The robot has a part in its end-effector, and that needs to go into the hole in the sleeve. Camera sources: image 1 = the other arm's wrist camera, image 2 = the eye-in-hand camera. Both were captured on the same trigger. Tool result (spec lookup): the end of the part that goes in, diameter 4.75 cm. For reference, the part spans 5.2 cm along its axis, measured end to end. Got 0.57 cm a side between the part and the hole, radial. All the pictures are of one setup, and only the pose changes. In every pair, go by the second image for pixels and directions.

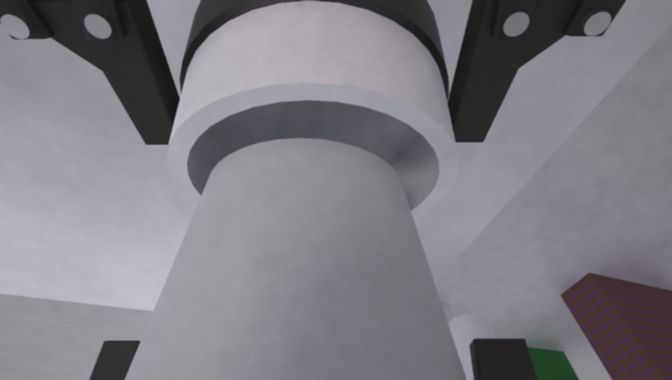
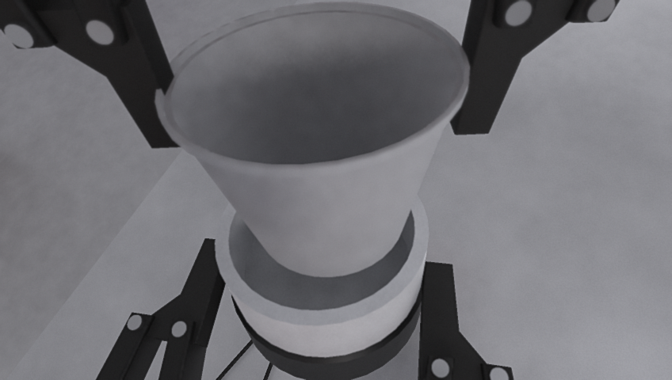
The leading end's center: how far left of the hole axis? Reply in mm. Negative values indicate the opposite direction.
-3.4
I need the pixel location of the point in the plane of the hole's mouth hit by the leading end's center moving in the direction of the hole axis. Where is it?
(330, 213)

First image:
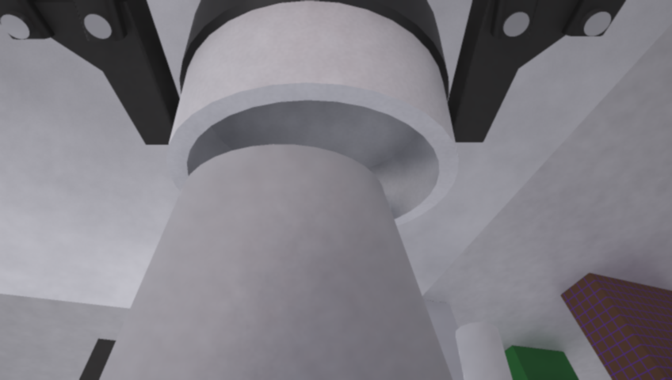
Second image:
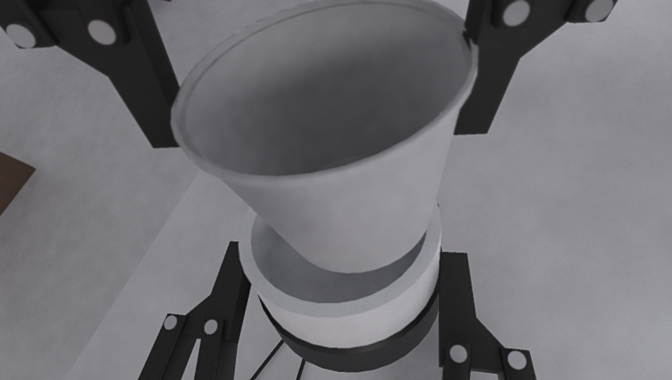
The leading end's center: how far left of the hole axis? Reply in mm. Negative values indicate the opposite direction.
-7.4
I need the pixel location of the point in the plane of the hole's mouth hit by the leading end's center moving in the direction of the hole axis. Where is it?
(358, 215)
